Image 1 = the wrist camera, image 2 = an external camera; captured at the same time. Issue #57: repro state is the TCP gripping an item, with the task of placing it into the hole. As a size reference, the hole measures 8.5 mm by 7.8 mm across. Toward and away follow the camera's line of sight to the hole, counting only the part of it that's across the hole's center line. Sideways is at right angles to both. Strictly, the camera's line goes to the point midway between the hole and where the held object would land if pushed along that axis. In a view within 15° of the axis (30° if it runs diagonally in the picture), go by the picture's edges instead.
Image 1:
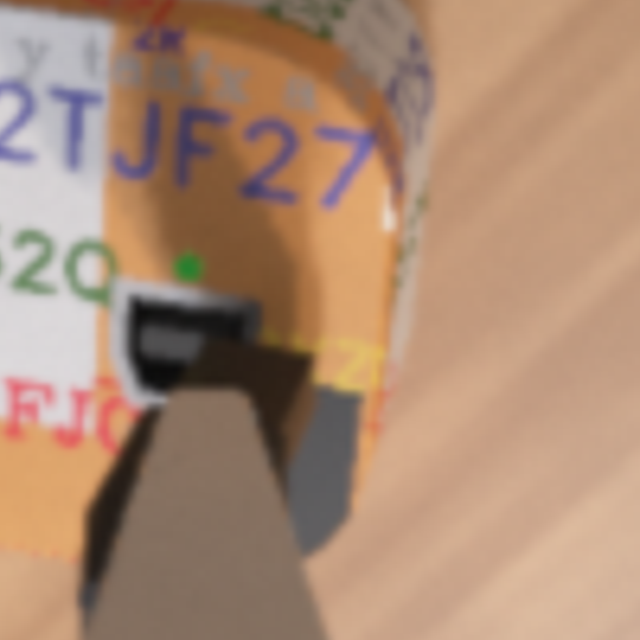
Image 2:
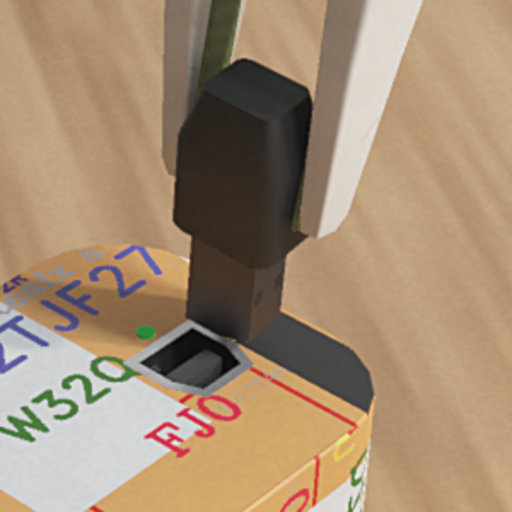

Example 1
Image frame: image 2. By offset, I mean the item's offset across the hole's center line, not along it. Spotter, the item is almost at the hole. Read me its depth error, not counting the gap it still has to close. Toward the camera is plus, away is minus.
-4.7 mm

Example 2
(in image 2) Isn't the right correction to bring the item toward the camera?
Yes

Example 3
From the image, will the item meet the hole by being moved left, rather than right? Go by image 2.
Yes

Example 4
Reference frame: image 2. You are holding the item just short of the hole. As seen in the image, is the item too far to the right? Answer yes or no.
Yes

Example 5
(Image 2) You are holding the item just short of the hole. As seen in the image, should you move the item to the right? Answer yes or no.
No

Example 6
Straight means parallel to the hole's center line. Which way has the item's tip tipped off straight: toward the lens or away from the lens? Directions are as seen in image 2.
Away from the lens, by 5°.

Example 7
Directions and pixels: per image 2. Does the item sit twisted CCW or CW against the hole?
It sits twisted 4° CCW.
